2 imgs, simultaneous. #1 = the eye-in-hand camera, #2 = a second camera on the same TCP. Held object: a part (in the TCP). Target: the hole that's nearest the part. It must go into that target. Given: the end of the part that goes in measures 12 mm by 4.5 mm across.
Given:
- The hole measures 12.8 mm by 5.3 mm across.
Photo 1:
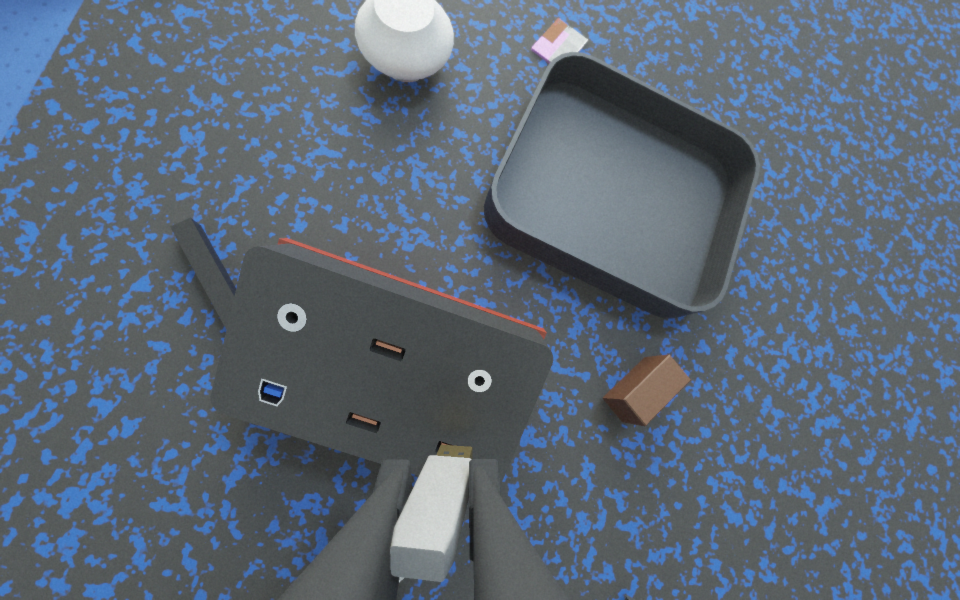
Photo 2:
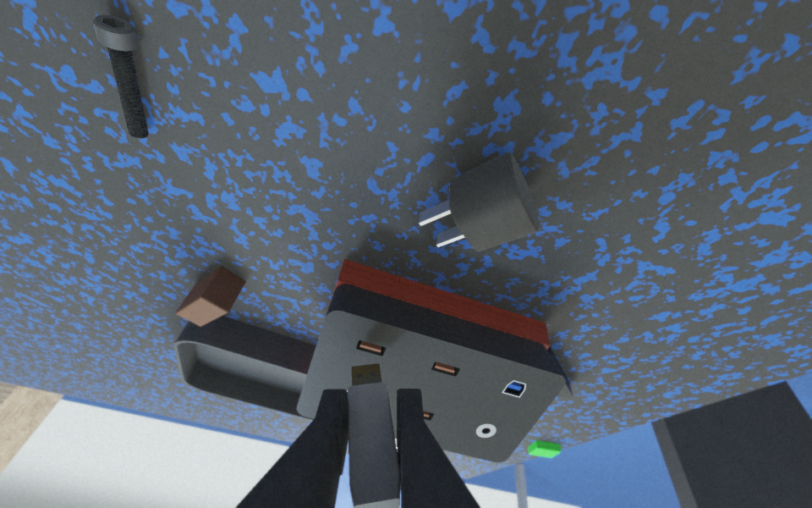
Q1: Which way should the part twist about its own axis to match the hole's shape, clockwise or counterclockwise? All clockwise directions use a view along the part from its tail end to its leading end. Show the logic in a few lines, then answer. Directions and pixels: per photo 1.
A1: Across its leading end, its midline runs from [440, 449] to [472, 452]
Matched to the hole, that would run from [441, 444] to [471, 457]
So it's rolled about 20° counterclockwise
Final answer: clockwise
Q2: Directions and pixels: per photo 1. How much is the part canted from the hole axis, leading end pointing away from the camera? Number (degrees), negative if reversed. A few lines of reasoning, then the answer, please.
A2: If it were straight, the part would be seen about 33° from end-on
It's seen about 30° from end-on
Its tail end leans 33 - 30 = 3° closer to the camera, so its leading end points farther from the camera
Final answer: 3
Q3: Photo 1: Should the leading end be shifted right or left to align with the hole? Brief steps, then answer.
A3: Leading end at [456, 451], hole at [452, 451]
Gap along the axis ≈ 7.2 mm
Pushed straight in, it lands at [457, 440]
Its miss has a component of 4.3 px right
Scale that way ≈ 2.56 px/mm
Offset = 4.3 / 2.56 = 1.7 mm
Final answer: left
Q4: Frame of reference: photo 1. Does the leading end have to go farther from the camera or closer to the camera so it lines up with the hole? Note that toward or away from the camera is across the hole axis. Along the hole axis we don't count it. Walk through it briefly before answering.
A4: Photo 1: leading end at [456, 451], hole at [452, 451]
Photo 2: leading end at [365, 368], hole at [371, 348]
Let g be the gap along the axis, d the offset away from photo 1's camera, and s the offset to the right in photo 1
s ≈ 1.7 mm
In photo 1 it looks -0.2 mm out along the axis: 0.54 g + 0.84 d - 0.01 s = -0.2
In photo 2 it looks 8.4 mm out along the axis: 0.65 g - 0.76 d + 0.04 s = 8.4
Solving: g = 7.2 mm, d = -4.8 mm
Final answer: farther
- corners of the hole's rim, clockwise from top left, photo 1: [438, 440], [469, 450], [465, 461], [434, 452]
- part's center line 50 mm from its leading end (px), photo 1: [420, 555]
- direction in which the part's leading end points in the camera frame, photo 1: [0.14, -0.13, 0.98]
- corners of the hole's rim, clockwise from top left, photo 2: [359, 339], [386, 347], [382, 356], [355, 348]
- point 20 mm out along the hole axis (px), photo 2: [367, 382]
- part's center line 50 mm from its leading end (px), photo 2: [376, 498]
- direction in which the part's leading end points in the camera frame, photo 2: [-0.15, -0.48, 0.86]
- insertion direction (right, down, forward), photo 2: [0.00, -0.42, 0.91]
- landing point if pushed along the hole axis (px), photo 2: [367, 356]
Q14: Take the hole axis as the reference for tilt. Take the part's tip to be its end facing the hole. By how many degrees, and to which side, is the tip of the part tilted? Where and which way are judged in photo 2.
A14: 9° to the left
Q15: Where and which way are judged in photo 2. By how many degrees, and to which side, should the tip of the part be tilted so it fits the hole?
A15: 9° to the right
